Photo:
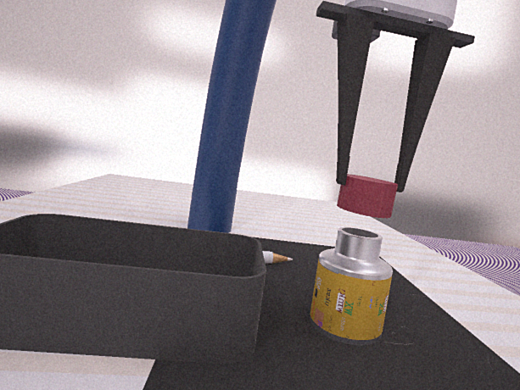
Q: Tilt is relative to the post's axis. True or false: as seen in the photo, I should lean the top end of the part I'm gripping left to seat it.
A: True
